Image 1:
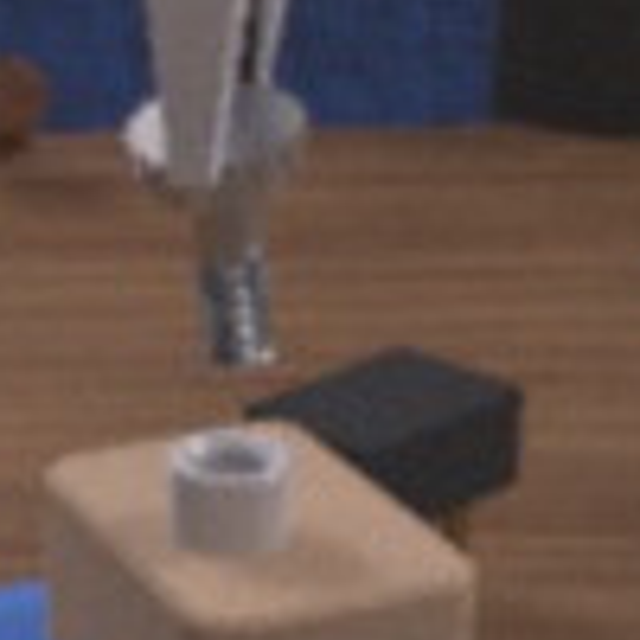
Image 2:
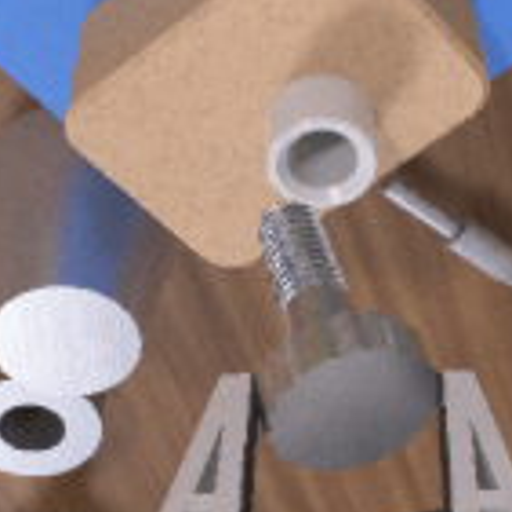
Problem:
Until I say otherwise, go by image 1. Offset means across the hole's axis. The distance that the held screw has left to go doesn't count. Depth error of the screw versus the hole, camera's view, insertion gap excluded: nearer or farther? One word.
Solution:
farther
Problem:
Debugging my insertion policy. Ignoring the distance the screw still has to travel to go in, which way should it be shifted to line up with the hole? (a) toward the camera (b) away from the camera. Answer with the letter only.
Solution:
a
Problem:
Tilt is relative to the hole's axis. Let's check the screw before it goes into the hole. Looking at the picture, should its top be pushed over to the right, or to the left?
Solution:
Right
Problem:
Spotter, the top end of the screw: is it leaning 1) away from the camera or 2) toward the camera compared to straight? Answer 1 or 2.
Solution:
2
